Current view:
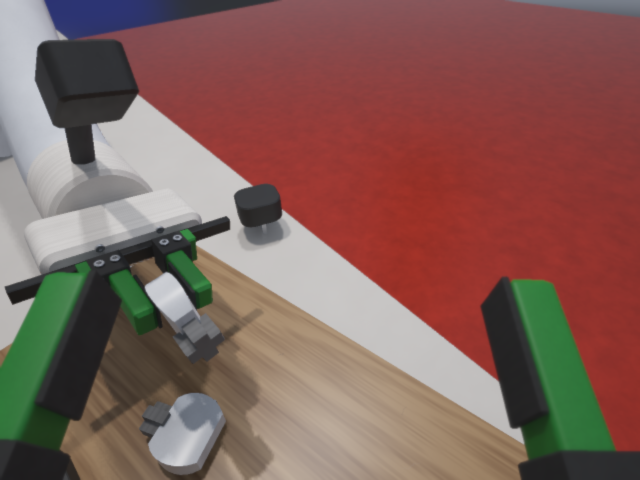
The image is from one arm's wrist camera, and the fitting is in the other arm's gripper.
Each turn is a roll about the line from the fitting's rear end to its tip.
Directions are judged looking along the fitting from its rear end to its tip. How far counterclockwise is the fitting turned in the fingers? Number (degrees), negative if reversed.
-17
